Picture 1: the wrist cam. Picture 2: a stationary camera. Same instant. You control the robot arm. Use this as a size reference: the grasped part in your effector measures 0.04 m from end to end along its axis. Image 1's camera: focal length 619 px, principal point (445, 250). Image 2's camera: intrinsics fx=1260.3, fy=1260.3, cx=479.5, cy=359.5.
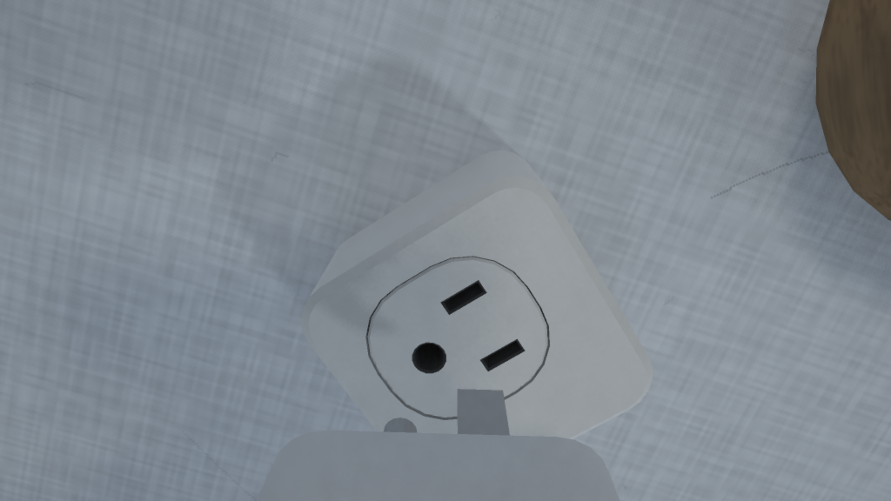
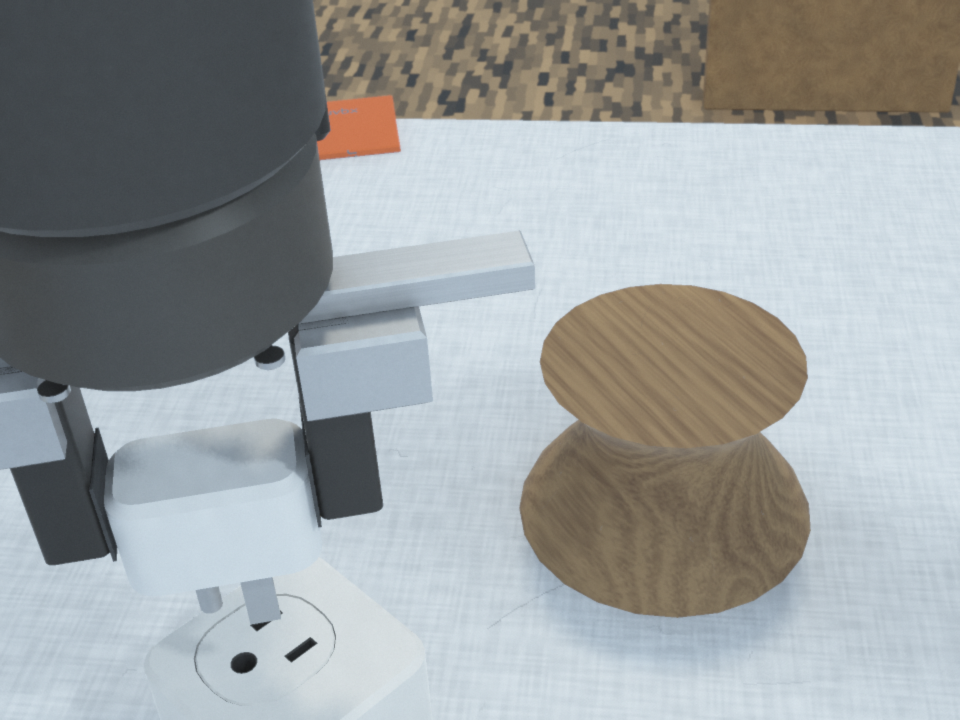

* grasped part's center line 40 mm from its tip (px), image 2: (205, 461)
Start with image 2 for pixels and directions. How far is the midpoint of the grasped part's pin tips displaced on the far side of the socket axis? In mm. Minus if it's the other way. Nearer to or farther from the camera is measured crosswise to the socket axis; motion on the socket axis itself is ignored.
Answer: -4
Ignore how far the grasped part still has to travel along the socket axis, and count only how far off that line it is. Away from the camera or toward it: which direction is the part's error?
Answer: Toward the camera.
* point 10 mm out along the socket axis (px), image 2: (258, 617)
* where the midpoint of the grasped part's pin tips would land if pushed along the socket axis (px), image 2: (255, 664)
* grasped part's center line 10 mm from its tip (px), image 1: (440, 476)
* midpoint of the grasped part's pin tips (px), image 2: (240, 601)
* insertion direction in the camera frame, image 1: [0.01, -0.30, 0.95]
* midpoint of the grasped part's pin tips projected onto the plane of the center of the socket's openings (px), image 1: (443, 363)
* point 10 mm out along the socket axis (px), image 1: (458, 369)
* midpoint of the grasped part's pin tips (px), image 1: (441, 431)
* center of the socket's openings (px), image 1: (457, 341)
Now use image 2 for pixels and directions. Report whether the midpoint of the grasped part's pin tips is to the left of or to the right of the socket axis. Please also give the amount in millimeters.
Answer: left, 3 mm
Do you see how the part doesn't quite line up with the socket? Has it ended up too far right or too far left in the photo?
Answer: It's ended up too far left.
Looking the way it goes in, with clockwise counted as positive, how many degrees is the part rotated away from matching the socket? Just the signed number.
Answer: +34
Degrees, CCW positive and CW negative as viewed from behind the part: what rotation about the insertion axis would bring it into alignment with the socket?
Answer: 34°
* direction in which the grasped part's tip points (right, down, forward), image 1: [0.01, -0.29, 0.96]
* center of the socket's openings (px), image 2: (265, 647)
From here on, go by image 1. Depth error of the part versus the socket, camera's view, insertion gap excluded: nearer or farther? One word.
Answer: farther
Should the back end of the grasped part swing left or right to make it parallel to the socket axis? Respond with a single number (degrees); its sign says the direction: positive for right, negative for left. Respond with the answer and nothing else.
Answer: 0
